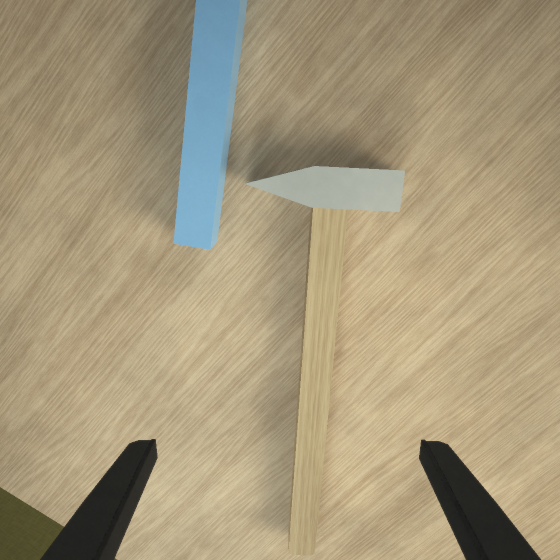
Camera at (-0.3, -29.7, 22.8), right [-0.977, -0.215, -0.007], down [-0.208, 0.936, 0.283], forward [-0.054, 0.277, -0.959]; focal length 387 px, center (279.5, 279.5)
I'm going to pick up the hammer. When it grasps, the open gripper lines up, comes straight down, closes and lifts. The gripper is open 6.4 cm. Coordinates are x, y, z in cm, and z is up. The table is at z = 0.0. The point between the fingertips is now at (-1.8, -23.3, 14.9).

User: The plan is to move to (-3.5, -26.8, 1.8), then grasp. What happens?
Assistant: The fingers miss it, and close on air.

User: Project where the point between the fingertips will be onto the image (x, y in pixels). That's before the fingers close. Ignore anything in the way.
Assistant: (329, 232)
